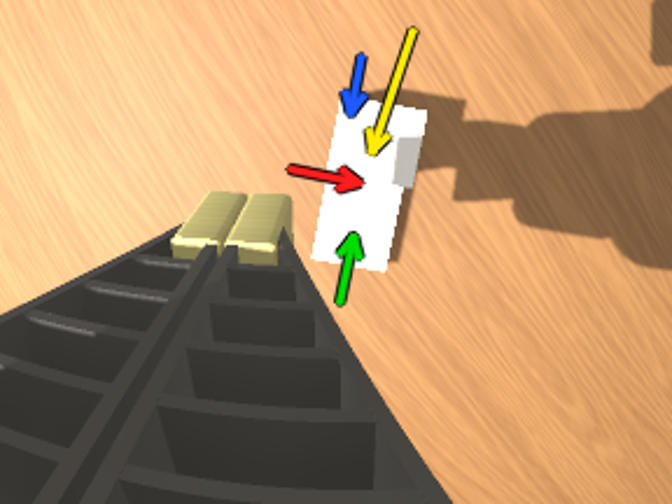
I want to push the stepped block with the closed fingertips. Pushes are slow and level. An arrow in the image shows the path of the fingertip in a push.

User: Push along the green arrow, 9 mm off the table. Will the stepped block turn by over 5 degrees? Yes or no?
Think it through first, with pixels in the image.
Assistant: The push goes from (339, 302) to (353, 236).
In the image, it goes mostly up.
The center of mass is at (369, 164).
The push's line passes through the center of mass.
Pushing up, through the center of mass, slides it with almost no turn.
Answer: No
